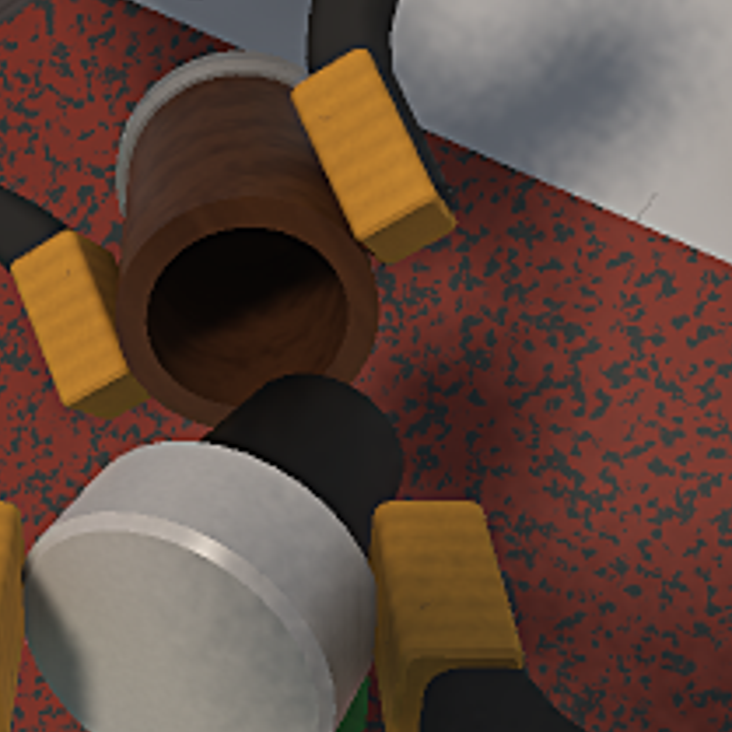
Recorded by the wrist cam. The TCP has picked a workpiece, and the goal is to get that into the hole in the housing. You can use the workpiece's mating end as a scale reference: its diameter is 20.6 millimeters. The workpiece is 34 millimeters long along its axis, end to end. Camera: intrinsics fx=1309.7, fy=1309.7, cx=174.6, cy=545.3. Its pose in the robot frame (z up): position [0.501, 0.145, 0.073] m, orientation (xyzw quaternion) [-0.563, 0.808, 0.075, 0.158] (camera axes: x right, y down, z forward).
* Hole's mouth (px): (247, 321)
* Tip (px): (320, 450)
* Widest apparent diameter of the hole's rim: 202 px
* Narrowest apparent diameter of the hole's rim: 178 px
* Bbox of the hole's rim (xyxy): [146, 227, 347, 406]
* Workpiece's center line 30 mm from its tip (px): (185, 637)
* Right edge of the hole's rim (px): (348, 309)
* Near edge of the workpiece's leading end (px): (315, 374)
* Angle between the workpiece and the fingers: 26°
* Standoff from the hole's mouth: 14.4 mm
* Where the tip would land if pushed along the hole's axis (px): (309, 373)
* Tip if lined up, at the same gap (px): (251, 395)

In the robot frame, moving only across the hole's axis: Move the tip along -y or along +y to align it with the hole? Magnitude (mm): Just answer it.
+y, 3.2 mm

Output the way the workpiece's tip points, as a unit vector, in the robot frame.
[0.50, -0.39, -0.77]

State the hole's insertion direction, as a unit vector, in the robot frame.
[0.72, 0.00, -0.70]

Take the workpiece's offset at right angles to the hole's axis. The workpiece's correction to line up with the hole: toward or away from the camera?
Toward

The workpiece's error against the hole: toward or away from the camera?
Away

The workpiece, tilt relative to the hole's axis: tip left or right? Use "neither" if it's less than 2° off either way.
Right

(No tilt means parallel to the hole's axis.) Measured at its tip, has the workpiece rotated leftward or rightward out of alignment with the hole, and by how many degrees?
Rightward, 26°
